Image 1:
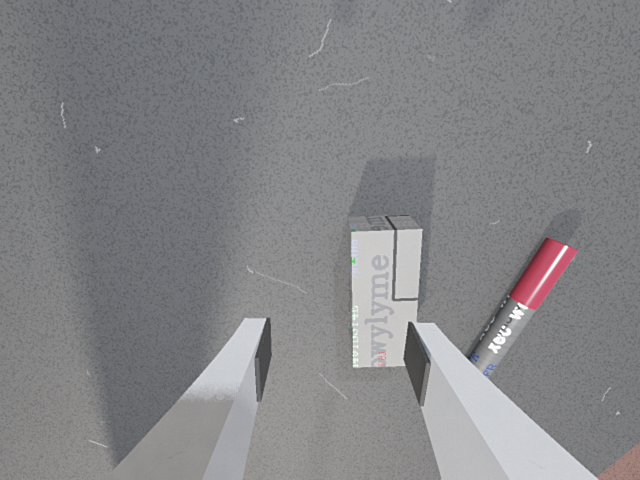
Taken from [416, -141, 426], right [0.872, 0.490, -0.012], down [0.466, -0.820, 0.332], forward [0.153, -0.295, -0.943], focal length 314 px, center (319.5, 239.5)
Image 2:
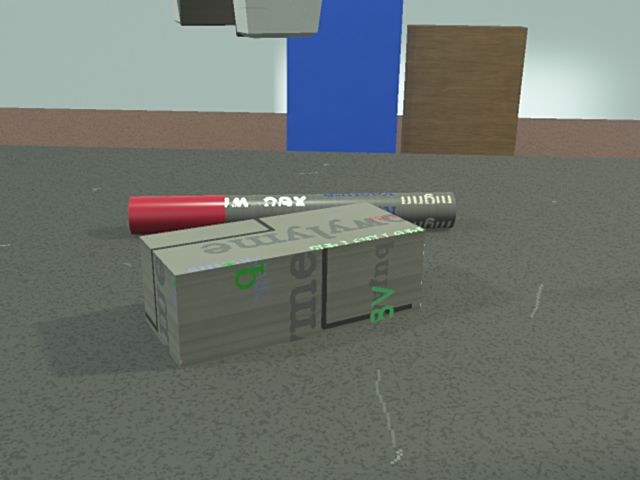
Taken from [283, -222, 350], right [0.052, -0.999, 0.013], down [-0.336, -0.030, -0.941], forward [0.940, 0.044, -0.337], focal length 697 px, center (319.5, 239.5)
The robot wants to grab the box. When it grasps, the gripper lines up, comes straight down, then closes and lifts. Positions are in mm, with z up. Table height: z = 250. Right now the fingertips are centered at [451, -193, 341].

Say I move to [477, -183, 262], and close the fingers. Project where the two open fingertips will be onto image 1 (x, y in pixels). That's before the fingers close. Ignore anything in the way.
[342, 254] and [418, 256]

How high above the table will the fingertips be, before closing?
12 mm

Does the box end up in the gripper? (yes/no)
yes

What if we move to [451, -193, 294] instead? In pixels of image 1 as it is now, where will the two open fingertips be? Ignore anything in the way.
[287, 273] and [380, 276]

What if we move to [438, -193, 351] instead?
[223, 340] and [375, 344]

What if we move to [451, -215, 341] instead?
[243, 382] and [369, 386]
